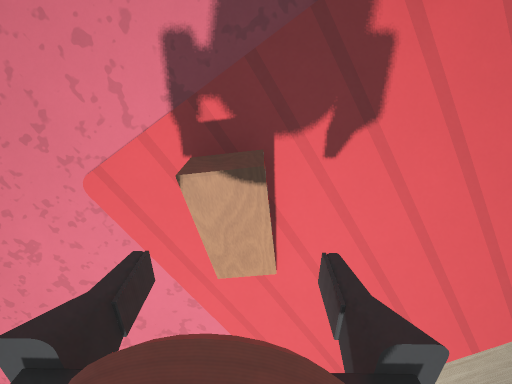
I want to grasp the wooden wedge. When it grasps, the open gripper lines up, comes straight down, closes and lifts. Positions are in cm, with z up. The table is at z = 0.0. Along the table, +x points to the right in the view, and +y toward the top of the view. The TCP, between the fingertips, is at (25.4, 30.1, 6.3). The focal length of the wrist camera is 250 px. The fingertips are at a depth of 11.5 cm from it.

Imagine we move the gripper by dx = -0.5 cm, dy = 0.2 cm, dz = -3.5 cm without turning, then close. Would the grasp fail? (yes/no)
yes

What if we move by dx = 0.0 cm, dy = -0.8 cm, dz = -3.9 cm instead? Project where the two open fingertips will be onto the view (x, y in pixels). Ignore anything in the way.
(179, 232) and (304, 233)

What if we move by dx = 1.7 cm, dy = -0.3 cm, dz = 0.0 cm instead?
(189, 271) and (355, 273)

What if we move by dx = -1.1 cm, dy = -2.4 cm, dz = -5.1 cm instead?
(171, 242) and (283, 244)

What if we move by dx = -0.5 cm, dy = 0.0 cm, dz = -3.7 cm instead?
(167, 223) and (296, 224)

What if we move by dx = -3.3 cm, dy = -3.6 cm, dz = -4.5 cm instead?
(138, 261) and (250, 263)

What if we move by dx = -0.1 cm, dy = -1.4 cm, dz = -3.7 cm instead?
(178, 243) and (302, 244)

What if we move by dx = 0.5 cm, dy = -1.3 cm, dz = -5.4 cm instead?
(194, 226) and (307, 227)

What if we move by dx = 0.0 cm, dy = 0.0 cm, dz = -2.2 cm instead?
(167, 238) and (309, 239)
